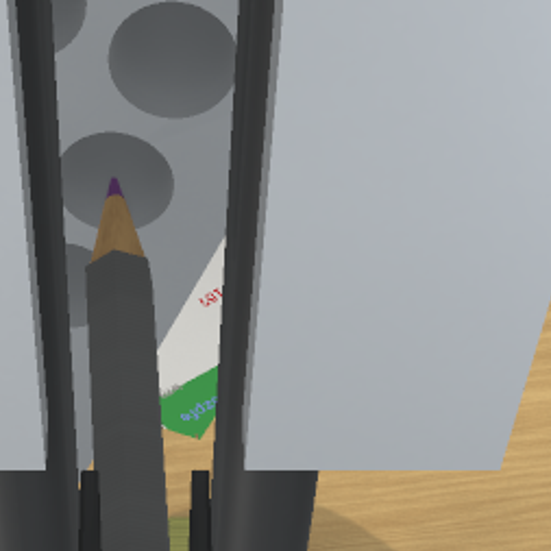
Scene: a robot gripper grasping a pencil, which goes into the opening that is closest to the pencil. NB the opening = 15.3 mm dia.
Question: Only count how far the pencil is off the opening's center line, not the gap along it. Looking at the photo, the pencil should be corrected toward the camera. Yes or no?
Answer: No
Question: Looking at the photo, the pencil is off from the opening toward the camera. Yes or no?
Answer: Yes
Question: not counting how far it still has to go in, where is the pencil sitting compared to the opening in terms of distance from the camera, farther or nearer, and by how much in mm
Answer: nearer, 3 mm
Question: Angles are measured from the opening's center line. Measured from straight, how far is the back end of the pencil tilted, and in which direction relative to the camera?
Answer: 4°, away from the camera
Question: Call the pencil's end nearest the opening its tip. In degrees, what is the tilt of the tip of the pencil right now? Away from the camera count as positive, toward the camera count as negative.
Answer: -4°
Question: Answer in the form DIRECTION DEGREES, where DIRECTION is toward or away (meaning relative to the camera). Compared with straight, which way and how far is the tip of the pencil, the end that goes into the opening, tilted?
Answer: toward 4
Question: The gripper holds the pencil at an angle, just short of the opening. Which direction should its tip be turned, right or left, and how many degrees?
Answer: Right, 7 degrees
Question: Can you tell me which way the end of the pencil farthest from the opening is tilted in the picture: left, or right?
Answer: Right
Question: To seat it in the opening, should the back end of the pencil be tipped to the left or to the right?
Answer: left
